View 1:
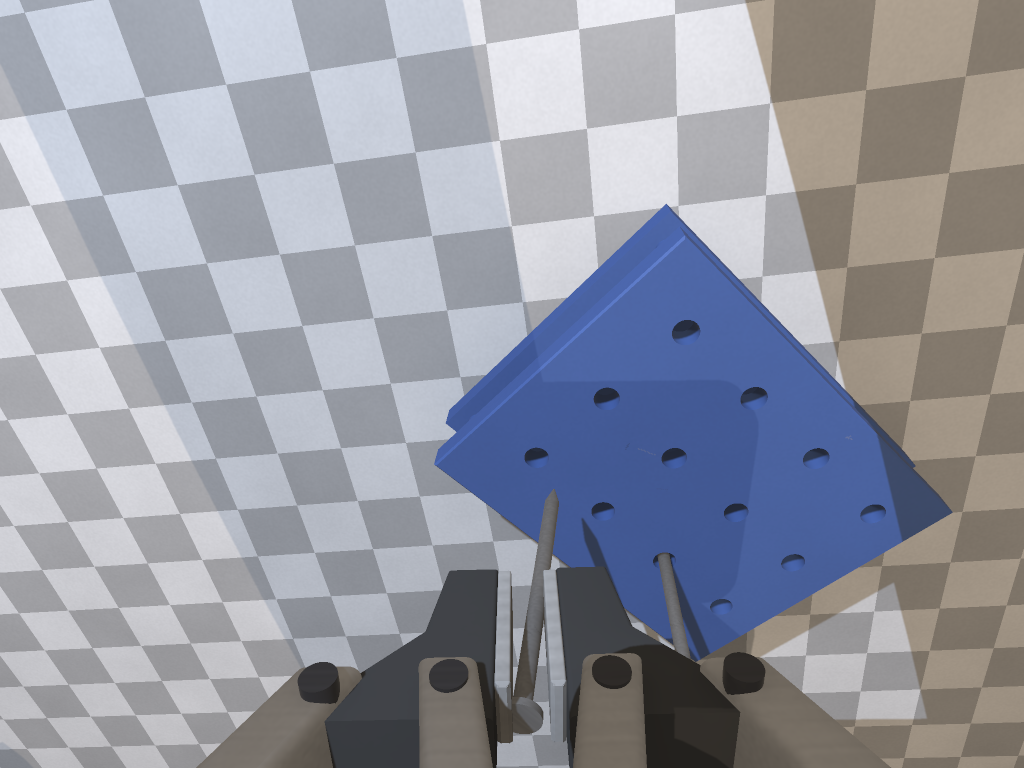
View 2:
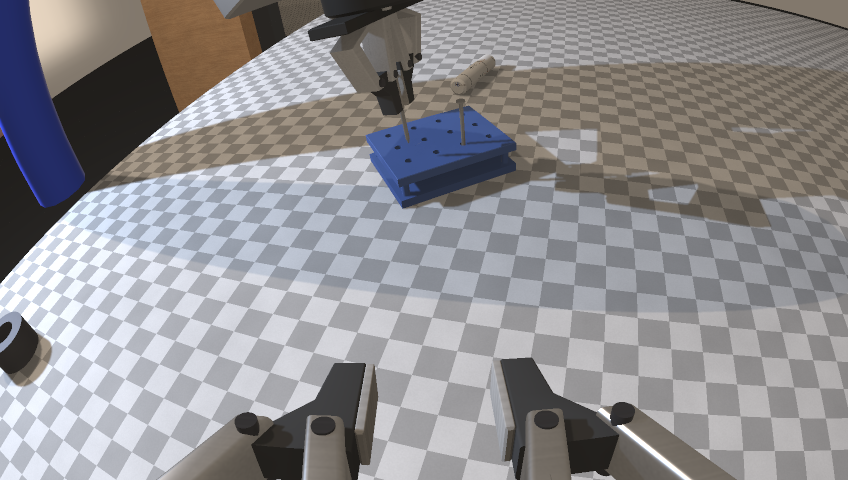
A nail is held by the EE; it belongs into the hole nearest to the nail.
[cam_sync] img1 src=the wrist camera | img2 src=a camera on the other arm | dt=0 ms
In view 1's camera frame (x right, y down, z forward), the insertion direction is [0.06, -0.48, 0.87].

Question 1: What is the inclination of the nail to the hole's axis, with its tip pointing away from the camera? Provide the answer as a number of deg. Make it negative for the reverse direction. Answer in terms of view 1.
1

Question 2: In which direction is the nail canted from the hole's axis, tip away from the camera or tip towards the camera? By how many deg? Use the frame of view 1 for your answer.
1° away

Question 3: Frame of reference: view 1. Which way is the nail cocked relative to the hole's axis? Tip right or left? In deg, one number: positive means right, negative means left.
5

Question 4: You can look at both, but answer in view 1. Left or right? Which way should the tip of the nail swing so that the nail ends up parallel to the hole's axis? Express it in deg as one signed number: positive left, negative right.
5

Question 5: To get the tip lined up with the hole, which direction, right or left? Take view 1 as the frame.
Left

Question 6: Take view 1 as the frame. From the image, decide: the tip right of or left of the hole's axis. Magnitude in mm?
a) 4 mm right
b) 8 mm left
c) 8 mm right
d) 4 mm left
a

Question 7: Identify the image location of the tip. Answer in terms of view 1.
(554, 489)

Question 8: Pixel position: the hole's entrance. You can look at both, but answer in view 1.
(536, 457)

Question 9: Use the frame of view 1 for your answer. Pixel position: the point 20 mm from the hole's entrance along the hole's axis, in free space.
(533, 524)

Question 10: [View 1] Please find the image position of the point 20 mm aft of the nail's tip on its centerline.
(542, 564)

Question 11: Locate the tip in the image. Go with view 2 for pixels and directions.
(408, 143)

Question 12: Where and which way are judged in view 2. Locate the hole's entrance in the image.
(408, 160)

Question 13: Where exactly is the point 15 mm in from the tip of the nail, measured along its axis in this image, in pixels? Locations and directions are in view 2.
(404, 123)

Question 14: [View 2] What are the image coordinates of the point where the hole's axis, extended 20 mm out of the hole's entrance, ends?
(404, 132)

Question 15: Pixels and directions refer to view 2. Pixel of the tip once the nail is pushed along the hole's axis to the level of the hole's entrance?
(410, 157)

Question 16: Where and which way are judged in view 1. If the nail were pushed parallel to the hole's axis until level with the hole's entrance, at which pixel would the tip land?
(554, 457)

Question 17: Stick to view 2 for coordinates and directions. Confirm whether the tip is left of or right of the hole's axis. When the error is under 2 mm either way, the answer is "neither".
neither

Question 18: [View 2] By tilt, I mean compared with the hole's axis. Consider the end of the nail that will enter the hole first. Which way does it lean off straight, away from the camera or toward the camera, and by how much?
Away from the camera, 4°
